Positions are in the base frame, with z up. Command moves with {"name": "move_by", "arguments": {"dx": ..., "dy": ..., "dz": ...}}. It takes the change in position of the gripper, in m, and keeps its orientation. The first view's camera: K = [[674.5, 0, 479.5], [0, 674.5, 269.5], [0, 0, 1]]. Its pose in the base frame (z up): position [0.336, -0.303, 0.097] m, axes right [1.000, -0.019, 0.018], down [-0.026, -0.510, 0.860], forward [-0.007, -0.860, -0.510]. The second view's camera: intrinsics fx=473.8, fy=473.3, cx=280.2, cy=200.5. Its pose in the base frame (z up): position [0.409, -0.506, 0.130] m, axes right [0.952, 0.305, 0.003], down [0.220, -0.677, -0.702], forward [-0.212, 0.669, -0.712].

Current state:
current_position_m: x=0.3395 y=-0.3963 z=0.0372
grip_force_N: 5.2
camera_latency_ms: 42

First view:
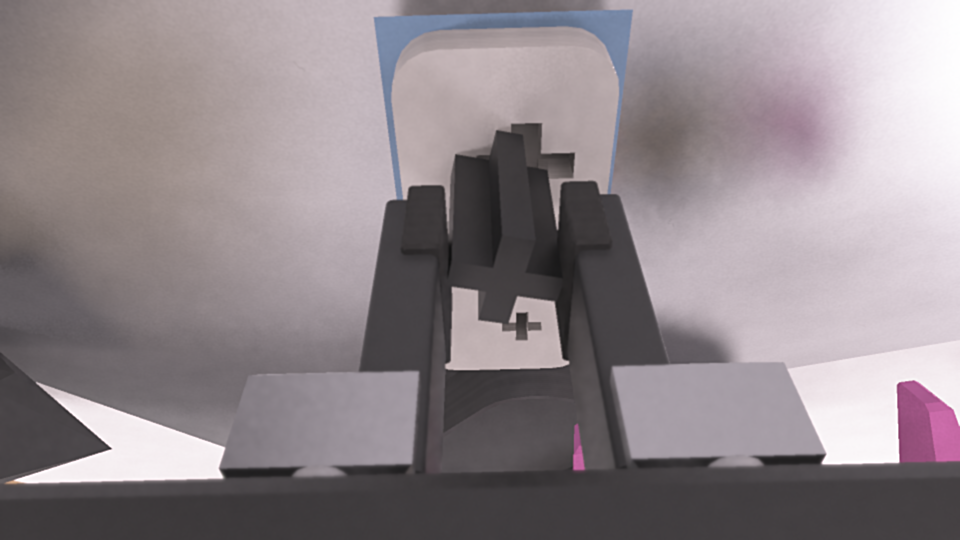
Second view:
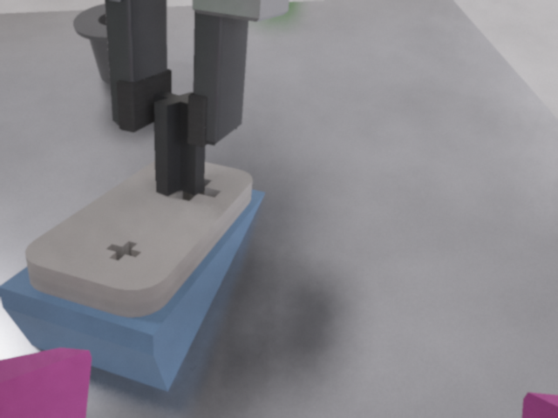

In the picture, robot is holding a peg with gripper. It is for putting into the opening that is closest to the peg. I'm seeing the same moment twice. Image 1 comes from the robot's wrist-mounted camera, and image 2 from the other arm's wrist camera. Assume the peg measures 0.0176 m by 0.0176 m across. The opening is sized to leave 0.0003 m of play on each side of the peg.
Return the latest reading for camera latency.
42 ms

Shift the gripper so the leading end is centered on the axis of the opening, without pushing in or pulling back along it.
{"name": "move_by", "arguments": {"dx": 0.0050, "dy": 0.0009, "dz": -0.0003}}
